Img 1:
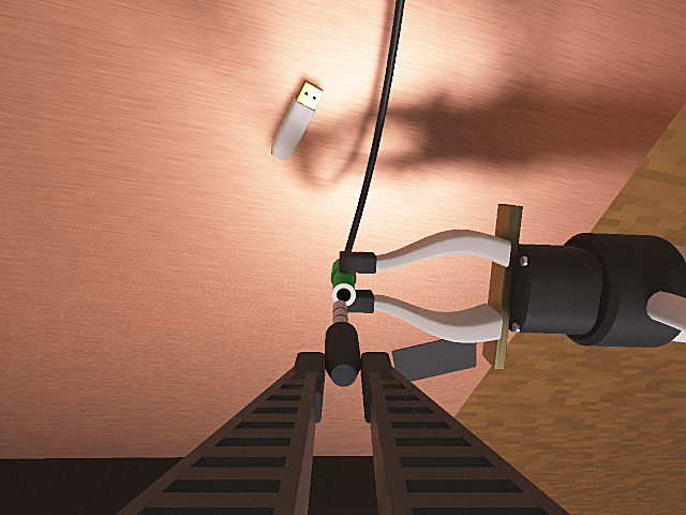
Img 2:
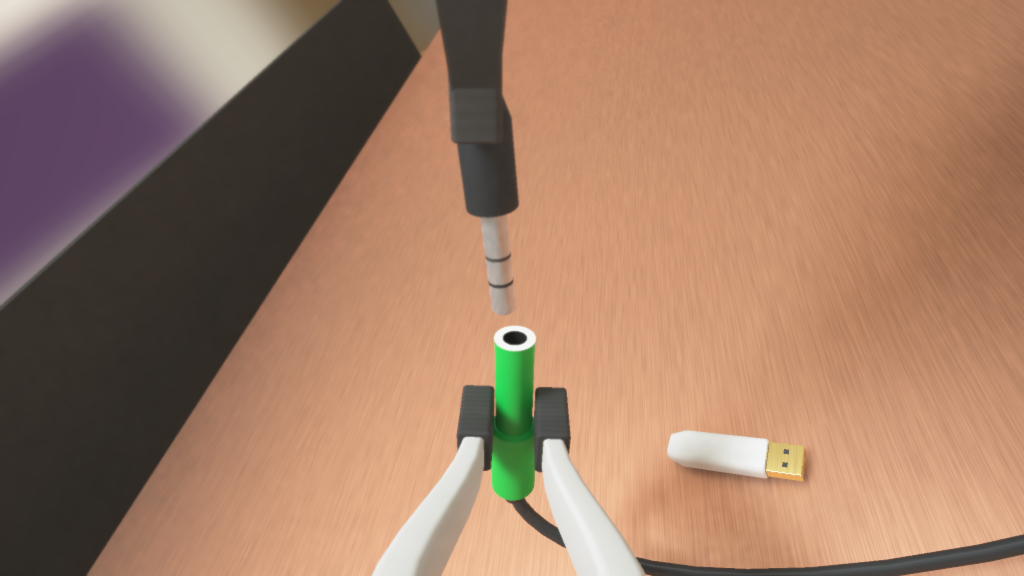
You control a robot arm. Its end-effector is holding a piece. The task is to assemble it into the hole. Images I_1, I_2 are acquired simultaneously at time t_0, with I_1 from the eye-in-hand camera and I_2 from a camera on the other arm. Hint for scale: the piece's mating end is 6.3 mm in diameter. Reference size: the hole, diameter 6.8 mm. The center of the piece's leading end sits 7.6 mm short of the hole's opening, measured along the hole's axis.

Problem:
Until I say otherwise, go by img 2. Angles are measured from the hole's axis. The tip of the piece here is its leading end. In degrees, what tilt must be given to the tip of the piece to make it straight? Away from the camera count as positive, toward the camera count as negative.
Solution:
-1.8°

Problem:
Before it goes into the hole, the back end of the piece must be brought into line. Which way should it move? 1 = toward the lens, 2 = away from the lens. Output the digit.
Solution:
2

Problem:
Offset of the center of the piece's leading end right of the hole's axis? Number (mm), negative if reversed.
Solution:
-2.9

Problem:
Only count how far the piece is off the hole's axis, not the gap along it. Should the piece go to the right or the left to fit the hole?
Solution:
It should go to the right.

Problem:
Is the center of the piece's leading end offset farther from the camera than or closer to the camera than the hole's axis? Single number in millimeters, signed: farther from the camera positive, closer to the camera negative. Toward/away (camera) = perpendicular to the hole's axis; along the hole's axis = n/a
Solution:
1.8

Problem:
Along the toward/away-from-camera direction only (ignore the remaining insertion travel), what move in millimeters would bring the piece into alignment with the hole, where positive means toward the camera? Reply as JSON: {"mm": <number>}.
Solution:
{"mm": 1.8}

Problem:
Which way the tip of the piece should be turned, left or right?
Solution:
It should be turned to the left.

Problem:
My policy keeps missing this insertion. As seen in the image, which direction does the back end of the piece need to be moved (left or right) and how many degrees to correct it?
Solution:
Right, 5.3 degrees
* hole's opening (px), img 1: (343, 295)
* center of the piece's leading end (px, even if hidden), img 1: (339, 305)
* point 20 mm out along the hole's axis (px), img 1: (343, 308)
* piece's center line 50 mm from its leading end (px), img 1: (343, 364)
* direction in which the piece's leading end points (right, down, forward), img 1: [-0.03, -0.28, 0.96]
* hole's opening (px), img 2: (514, 338)
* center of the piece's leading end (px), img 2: (504, 310)
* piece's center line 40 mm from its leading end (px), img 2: (487, 165)
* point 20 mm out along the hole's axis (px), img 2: (515, 273)
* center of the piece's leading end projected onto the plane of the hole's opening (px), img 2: (504, 334)
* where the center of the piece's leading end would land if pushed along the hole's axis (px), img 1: (339, 300)

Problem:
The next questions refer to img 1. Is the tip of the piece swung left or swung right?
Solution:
It's swung left.

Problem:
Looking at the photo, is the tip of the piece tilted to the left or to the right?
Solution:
To the left.
